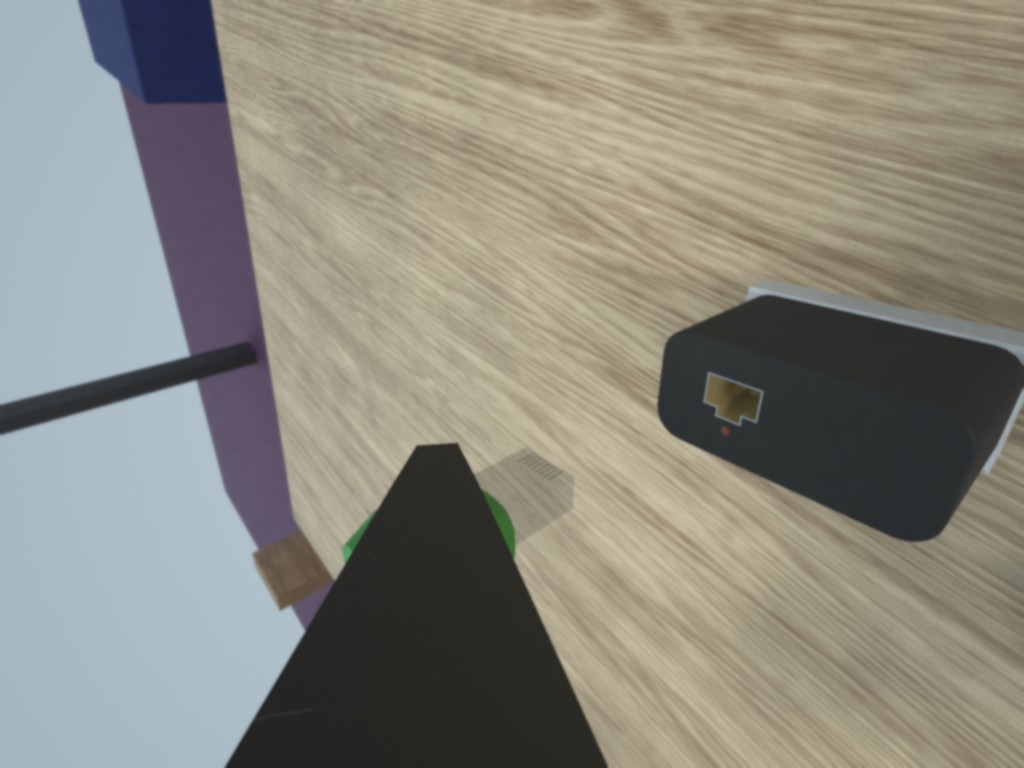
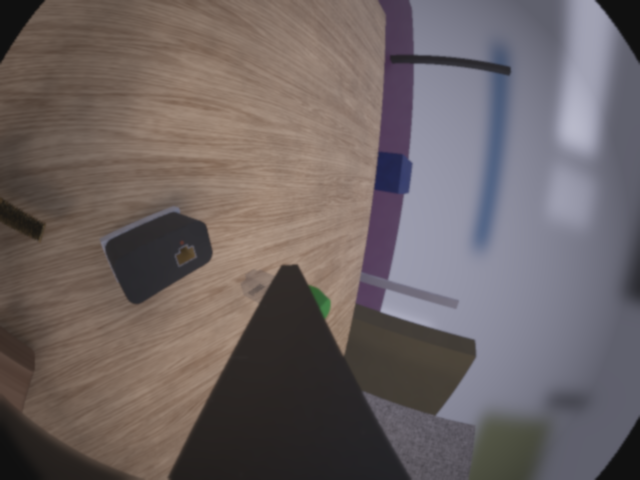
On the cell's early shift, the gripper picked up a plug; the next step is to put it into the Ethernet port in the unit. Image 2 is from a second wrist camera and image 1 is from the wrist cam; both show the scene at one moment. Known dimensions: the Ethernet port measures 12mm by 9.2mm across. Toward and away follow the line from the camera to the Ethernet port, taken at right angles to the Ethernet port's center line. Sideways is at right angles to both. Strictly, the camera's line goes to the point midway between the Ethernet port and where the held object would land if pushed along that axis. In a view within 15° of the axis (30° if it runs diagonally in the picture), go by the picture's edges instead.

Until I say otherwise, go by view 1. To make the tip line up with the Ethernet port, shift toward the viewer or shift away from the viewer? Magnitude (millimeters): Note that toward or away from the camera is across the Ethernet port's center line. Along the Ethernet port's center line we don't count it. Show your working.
View 1: tip at [549, 476], Ethernet port at [732, 396]
View 2: tip at [251, 282], Ethernet port at [185, 256]
Let g be the gap along the axis, d the offset away from view 1's camera, and s the offset downward in view 1
s ≈ -4.7 mm
In view 1 it looks 32.0 mm out along the axis: 0.58 g + 0.81 d + 0.03 s = 32.0
In view 2 it looks -4.9 mm across the axis (down is positive): -0.98 d + 0.21 s = -4.9
Solving: g = 49.8 mm, d = 4.0 mm
=> toward, 4.0 mm

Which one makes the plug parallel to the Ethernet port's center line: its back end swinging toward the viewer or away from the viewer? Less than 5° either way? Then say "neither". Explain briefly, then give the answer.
If it were straight, the plug would be seen about 55° from end-on
It's seen about 55° from end-on
Its back end leans 55 - 55 = 0°
=> neither
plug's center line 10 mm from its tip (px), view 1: [505, 501]
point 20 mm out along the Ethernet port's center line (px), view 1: [679, 429]
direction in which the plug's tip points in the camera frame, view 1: [0.75, -0.31, 0.58]
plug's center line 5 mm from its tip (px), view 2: [259, 286]
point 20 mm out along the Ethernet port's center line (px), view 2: [203, 267]
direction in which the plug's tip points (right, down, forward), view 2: [-0.85, -0.22, 0.47]
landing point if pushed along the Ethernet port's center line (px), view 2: [194, 251]
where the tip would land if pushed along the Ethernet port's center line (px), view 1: [706, 386]
